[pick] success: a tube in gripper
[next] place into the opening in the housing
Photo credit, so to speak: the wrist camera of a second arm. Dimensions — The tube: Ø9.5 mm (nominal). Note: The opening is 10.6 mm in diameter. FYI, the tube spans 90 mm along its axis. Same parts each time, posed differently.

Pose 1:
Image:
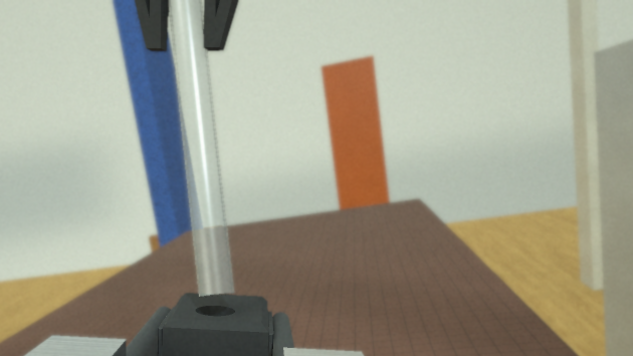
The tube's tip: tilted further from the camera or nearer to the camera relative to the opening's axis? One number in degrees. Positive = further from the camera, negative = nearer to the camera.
-17
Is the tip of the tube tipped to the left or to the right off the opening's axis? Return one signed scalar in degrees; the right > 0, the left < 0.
8
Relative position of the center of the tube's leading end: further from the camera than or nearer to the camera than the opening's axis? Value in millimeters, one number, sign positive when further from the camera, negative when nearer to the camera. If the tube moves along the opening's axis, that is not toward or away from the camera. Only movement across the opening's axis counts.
-0.4
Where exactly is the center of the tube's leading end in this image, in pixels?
[216, 295]
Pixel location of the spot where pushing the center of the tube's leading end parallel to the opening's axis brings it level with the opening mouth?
[216, 311]
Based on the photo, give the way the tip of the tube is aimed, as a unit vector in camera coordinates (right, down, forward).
[0.11, 0.99, -0.09]

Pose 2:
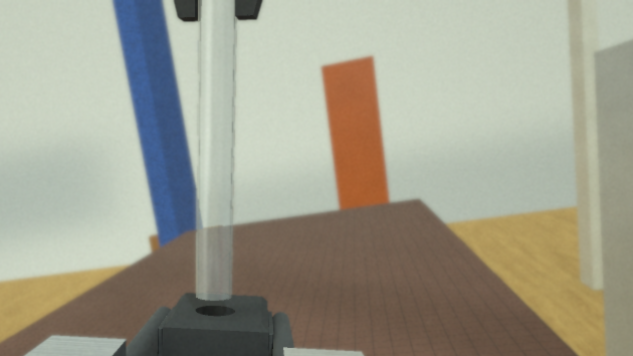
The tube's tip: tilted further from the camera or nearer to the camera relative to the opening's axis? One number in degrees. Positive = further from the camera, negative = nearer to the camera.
0
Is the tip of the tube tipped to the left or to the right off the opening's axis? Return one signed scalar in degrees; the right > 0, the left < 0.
1
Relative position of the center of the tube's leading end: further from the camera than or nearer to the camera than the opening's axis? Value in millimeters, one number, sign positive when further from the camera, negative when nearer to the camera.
-1.8
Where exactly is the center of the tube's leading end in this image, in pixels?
[213, 296]
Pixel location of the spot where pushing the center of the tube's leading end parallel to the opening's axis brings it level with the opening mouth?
[213, 312]
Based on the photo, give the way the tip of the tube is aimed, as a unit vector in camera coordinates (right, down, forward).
[-0.02, 0.98, 0.19]

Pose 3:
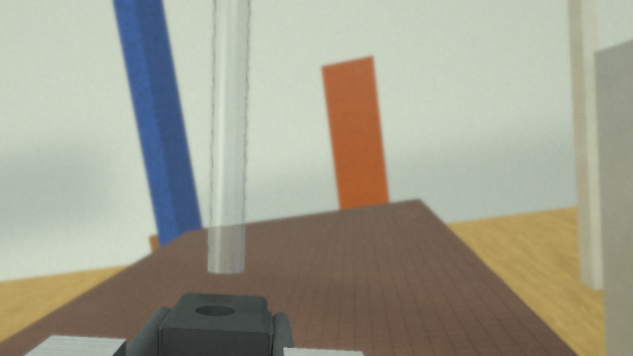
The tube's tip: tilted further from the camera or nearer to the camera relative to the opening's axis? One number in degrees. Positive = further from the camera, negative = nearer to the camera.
-4
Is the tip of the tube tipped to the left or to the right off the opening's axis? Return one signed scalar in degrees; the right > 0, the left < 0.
1
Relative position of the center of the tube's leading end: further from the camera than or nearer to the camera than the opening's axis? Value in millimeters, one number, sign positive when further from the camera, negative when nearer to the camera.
-0.4
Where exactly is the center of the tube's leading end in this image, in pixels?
[225, 271]
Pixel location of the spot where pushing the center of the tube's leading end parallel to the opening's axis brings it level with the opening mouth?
[224, 311]
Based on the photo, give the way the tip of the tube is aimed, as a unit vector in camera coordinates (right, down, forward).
[-0.02, 0.99, 0.14]

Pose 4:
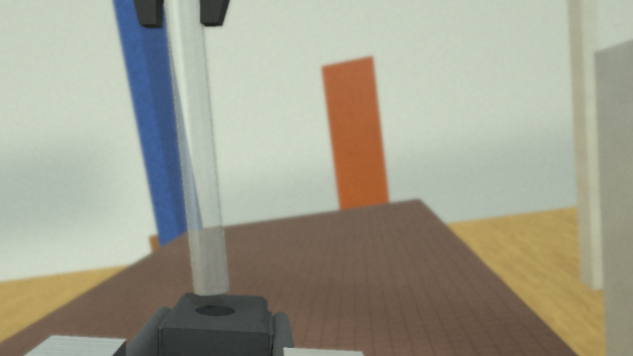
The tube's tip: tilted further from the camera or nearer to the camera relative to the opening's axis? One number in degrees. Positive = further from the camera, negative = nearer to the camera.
0
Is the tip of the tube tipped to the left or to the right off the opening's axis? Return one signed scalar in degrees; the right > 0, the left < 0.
7
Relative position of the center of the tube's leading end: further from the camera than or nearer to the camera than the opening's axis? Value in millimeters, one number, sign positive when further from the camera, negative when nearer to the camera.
3.7
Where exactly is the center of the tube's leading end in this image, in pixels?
[211, 291]
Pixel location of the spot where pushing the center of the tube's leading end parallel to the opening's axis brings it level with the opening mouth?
[211, 306]
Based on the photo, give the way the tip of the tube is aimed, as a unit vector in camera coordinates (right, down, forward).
[0.09, 0.98, 0.19]

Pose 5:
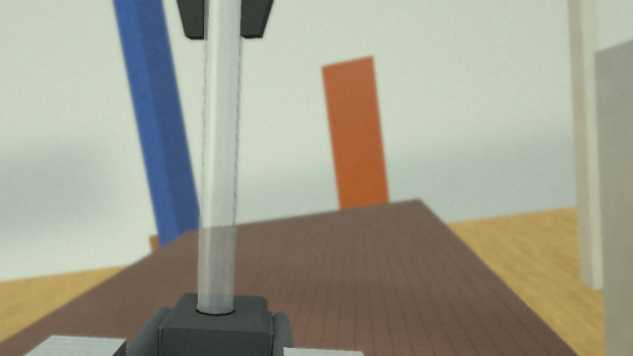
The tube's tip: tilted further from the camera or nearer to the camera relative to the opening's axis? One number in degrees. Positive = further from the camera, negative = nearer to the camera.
0
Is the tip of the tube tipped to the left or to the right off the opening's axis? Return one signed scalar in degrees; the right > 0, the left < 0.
0
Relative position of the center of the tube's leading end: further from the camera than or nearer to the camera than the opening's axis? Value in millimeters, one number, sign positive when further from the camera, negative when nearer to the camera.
0.0
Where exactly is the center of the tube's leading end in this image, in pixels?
[215, 308]
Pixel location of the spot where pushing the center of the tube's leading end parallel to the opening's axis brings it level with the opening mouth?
[215, 310]
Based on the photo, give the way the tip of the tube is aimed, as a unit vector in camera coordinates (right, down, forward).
[-0.03, 0.98, 0.20]

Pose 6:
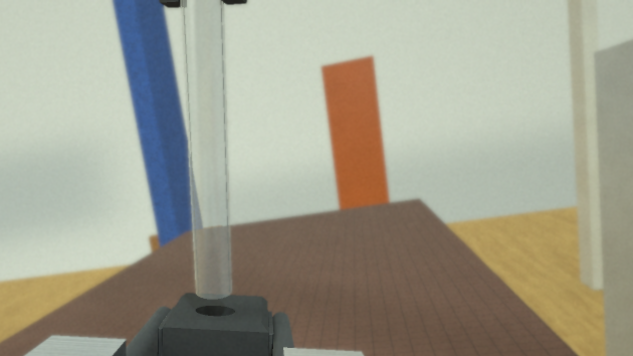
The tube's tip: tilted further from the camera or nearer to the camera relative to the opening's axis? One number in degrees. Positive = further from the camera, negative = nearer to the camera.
11
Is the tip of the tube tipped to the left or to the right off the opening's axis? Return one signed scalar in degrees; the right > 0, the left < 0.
4
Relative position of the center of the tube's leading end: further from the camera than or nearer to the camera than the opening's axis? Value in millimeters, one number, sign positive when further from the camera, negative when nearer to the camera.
-2.2
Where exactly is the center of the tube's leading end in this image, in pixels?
[214, 291]
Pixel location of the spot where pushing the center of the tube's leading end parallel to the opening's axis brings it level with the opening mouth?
[213, 312]
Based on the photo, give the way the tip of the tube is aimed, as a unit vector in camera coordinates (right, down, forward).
[0.03, 0.93, 0.38]

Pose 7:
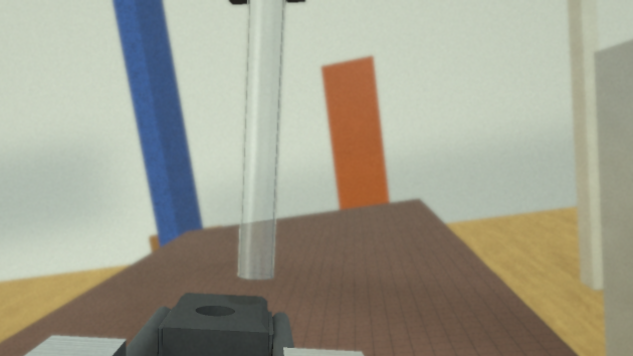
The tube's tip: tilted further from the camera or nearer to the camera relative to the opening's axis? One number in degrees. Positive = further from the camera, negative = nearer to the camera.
-1
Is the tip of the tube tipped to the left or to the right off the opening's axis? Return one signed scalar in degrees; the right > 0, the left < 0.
0
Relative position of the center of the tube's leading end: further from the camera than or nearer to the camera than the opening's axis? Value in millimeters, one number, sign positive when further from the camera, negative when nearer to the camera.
0.9
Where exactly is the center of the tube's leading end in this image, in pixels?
[255, 276]
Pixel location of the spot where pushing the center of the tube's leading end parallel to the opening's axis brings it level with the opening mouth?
[254, 311]
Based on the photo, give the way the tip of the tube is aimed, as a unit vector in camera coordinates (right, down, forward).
[-0.03, 0.98, 0.18]

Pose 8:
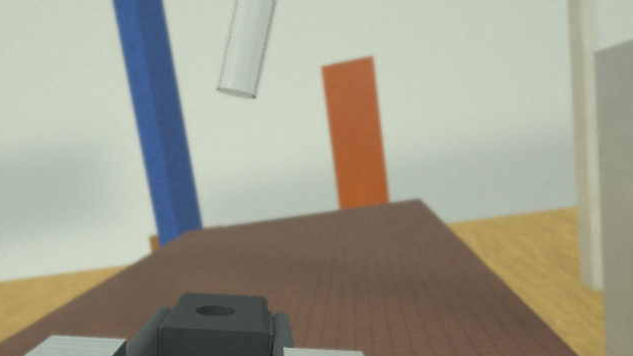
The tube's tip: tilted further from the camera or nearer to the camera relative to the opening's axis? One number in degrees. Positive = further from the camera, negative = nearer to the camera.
-2
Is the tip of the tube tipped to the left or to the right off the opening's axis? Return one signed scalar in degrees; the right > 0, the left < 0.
-10
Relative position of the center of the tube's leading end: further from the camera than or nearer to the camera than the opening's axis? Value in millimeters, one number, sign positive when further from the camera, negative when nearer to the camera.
-10.1
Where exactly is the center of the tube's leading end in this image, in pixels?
[236, 93]
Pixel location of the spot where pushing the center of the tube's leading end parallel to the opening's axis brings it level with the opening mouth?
[228, 321]
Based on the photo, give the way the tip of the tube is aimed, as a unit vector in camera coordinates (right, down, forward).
[-0.21, 0.96, 0.16]
